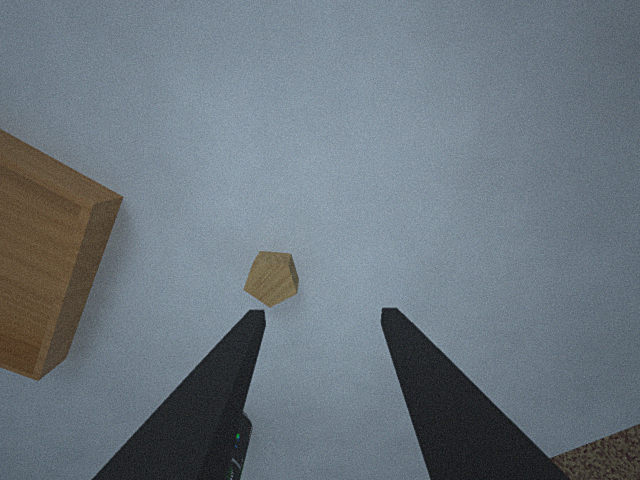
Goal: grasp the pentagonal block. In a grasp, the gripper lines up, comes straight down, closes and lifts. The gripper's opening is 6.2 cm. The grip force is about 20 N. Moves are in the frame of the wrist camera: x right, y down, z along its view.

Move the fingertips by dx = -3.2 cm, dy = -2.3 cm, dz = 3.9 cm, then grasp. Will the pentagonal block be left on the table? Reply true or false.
false
